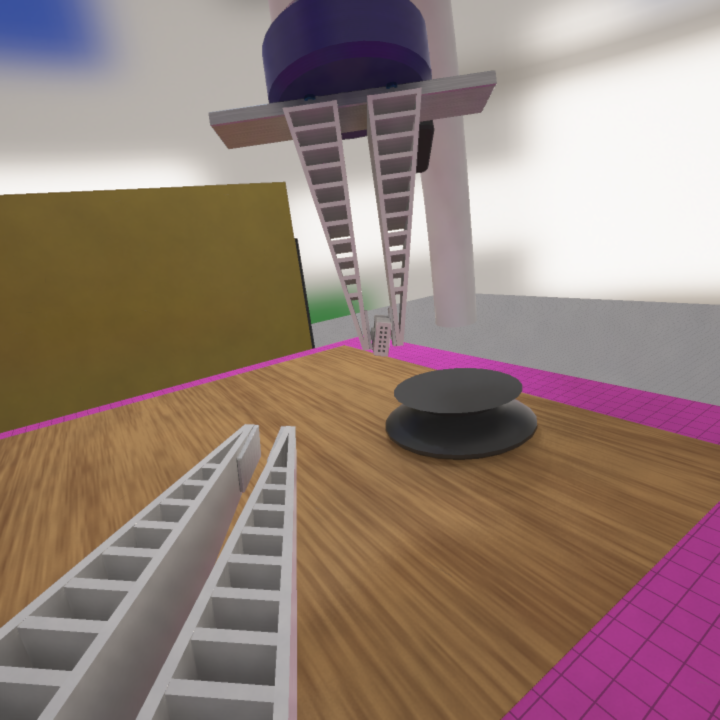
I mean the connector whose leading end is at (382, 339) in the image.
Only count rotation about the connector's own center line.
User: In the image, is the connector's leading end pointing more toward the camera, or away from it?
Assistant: toward
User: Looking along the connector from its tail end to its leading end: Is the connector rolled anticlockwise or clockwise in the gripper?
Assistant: anticlockwise
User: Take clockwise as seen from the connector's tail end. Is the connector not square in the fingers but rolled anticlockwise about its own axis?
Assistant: yes
